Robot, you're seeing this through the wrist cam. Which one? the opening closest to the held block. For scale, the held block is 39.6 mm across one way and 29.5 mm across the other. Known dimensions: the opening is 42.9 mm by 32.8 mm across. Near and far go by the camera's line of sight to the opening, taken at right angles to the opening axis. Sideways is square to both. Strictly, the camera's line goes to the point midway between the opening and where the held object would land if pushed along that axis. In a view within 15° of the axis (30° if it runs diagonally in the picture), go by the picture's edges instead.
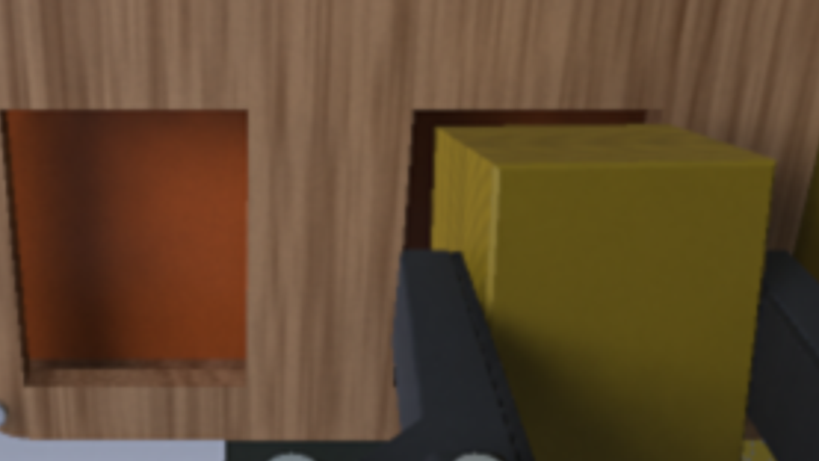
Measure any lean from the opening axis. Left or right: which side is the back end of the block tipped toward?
Right

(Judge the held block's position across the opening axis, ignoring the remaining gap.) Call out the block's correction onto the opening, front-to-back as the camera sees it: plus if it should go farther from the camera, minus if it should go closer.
+2.1 mm

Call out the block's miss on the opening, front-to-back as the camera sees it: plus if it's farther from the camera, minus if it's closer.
-2.1 mm

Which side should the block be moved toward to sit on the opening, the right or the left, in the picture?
left

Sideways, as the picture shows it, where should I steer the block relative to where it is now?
Further left

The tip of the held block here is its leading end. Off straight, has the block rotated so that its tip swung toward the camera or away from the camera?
Away from the camera
